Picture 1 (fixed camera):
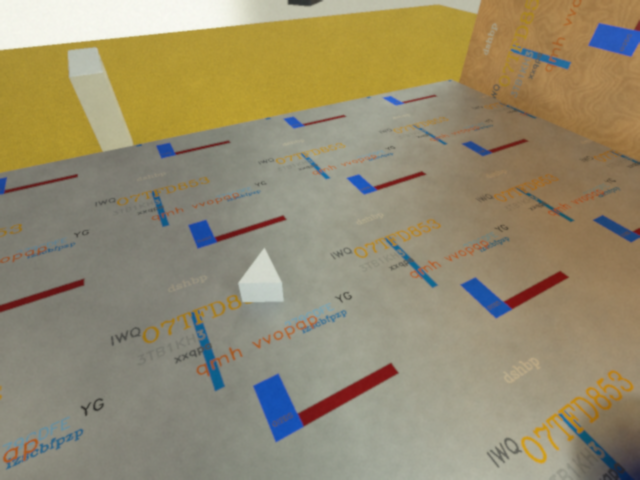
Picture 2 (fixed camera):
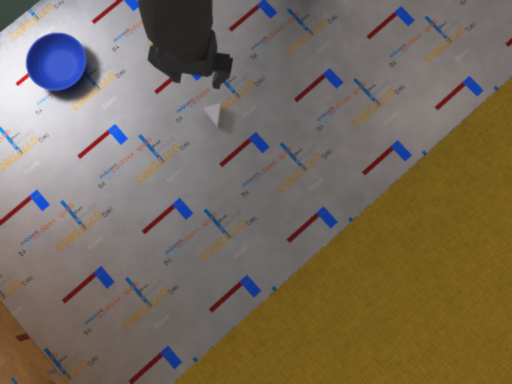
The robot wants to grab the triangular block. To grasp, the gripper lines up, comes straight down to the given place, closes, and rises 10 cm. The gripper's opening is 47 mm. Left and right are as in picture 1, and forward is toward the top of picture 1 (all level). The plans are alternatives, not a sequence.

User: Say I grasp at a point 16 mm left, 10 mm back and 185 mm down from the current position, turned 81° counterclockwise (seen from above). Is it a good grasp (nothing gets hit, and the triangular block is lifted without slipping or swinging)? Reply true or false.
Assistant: false

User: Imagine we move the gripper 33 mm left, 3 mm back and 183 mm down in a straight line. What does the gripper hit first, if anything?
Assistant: The triangular block

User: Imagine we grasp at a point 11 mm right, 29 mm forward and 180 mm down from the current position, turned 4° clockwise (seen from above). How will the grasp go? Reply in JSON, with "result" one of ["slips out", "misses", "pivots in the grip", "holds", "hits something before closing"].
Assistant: {"result": "misses"}

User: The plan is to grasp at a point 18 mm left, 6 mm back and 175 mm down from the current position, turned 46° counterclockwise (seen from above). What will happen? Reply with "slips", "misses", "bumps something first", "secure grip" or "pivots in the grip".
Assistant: secure grip

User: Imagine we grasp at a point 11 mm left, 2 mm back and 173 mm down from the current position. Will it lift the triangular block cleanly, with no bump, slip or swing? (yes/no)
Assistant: yes

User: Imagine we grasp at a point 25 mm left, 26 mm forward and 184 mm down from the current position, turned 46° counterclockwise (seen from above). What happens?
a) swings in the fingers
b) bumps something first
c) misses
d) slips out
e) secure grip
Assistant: c

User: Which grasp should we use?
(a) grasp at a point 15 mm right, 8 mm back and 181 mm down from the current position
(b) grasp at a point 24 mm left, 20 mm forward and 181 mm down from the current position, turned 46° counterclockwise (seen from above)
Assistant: (b)

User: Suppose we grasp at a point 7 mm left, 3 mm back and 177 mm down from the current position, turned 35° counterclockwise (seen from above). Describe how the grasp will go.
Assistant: It's held firmly, and lifts cleanly.
